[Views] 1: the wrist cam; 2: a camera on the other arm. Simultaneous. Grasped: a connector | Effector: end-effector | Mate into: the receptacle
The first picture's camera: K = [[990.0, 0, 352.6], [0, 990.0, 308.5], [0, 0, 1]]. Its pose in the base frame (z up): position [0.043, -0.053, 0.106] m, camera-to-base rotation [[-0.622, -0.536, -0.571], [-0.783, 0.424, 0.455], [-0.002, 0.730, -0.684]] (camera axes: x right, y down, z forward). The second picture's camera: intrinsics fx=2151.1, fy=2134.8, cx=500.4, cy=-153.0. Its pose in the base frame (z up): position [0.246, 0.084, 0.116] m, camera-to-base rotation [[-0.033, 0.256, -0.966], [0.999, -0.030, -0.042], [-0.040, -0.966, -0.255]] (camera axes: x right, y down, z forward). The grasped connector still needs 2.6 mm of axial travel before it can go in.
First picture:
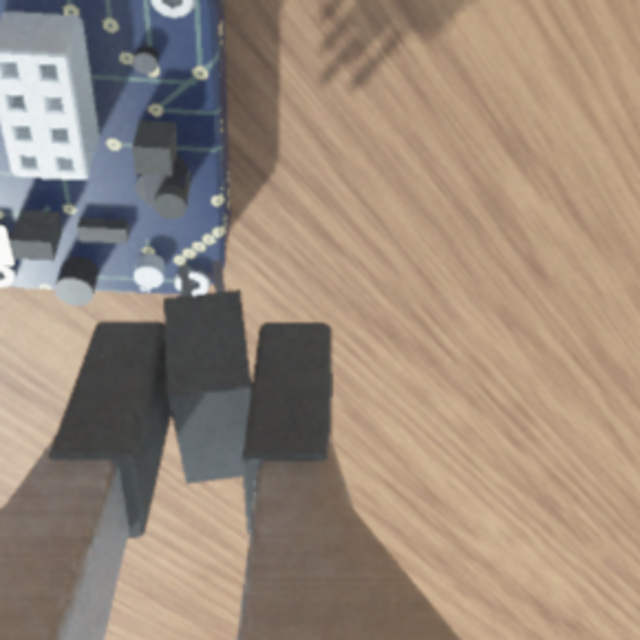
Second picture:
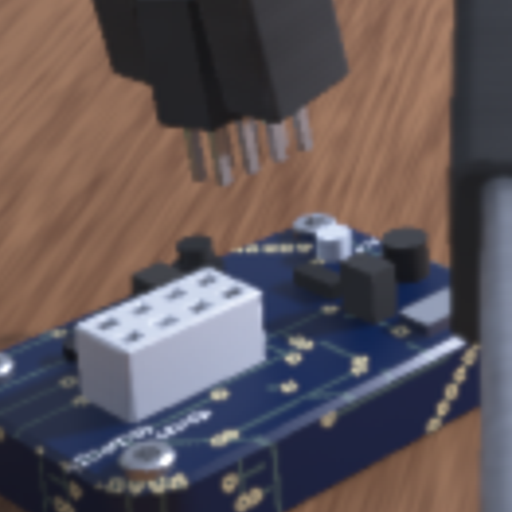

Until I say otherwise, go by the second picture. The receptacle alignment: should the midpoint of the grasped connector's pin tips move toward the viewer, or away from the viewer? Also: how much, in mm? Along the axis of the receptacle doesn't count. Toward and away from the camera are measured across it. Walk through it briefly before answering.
The second picture: leading end at x=253, y=164, receptacle at x=168, y=307
The first picture: leading end at x=205, y=300, receptacle at x=38, y=119
Let g be the gap along the axis, d the offset away from the second picture's camera, and s the offset to the right in the second picture
s ≈ 12.4 mm
In the second picture it looks 18.1 mm out along the axis: 0.9 g + 0.44 d - 0.01 s = 18.1
In the first picture it looks 32.6 mm across the axis (right is positive): 0.98 d - 0.21 s = 32.6
Solving: g = 2.7 mm, d = 35.9 mm
Final answer: toward, 35.9 mm
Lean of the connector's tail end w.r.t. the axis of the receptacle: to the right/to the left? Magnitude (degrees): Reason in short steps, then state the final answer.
Leading end at x=253, y=164
10 mm back along its center line: x=241, y=96
If it were straight, that would be at x=248, y=97
The difference has a component of 7.1 px to the left
At about 7.29 px/mm, that's 7.1 / 7.29 = 1.0 mm
Its tail end leans asin(1.0 / 10) = 6° that way, so its leading end points to the right
Final answer: left, 6°
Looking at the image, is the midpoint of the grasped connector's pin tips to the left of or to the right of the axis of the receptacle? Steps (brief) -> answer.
Leading end at x=253, y=164, receptacle at x=168, y=307
Gap along the axis ≈ 2.6 mm
Pushed straight in, it lands at x=255, y=181
Its miss has a component of 96.0 px to the right
Scale that way ≈ 7.72 px/mm
Offset = 96.0 / 7.72 = 12.4 mm
Final answer: right
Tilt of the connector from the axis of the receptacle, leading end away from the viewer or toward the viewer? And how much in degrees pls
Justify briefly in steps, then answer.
If it were straight, the connector would be seen about 67° from end-on
It's seen about 75° from end-on
Its tail end leans 75 - 67 = 8° away from the viewer, so its leading end points toward the viewer
Final answer: toward, 8°
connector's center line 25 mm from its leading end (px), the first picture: x=216, y=427
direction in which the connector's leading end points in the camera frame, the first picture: [-0.16, -0.73, 0.67]
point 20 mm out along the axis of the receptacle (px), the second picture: x=155, y=156
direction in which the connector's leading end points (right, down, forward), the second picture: [0.16, 0.98, 0.14]
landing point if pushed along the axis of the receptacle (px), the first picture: x=207, y=288
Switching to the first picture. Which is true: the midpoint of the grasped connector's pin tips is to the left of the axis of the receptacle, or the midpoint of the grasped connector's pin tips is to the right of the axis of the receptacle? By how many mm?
right, 29.0 mm
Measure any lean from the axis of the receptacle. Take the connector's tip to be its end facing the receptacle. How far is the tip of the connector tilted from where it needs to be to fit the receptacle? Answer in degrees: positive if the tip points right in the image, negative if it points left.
-9°
